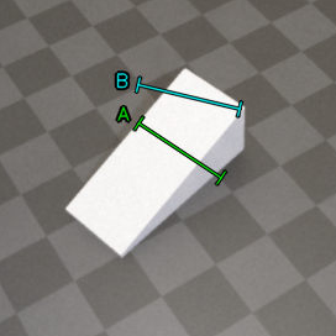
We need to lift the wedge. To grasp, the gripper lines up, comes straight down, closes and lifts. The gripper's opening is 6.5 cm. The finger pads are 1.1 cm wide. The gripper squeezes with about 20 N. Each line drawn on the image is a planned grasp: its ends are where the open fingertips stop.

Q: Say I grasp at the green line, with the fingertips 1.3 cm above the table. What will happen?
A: It's held firmly, and lifts cleanly.
